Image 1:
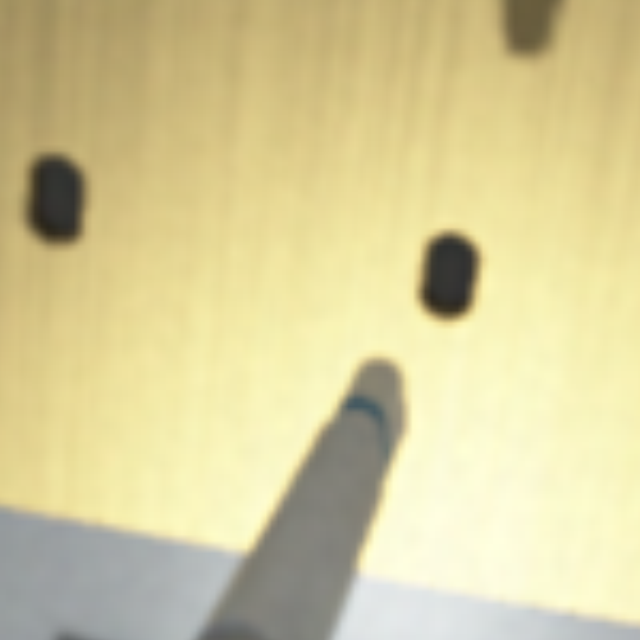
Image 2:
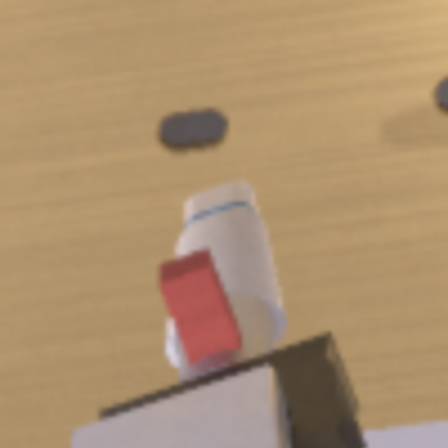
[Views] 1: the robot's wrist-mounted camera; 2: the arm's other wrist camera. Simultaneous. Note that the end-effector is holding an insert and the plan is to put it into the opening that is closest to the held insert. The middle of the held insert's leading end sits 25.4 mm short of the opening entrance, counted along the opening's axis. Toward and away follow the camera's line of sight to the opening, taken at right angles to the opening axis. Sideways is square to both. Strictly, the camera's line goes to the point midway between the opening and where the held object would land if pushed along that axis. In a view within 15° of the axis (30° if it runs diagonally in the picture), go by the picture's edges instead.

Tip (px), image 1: (383, 397)
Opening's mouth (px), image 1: (449, 277)
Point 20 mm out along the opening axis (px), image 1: (399, 392)
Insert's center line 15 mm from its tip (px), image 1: (331, 509)
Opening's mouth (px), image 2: (193, 131)
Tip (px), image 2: (220, 202)
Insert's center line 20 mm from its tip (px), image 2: (223, 273)
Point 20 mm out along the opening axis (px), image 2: (195, 191)
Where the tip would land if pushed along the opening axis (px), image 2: (215, 125)
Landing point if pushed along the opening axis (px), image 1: (449, 250)

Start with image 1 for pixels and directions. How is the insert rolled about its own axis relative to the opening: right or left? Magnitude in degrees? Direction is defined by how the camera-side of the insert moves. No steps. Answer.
12 degrees left

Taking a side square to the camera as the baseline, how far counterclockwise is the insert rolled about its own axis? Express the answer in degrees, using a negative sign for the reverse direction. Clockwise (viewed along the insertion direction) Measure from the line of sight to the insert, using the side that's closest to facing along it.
27

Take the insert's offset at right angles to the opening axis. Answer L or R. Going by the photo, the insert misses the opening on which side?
L

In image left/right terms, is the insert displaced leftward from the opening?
Yes

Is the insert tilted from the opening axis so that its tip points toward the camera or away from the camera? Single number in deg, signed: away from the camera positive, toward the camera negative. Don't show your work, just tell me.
0

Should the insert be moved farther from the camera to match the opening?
Yes

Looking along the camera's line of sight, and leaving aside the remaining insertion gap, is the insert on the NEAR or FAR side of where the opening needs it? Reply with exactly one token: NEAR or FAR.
NEAR
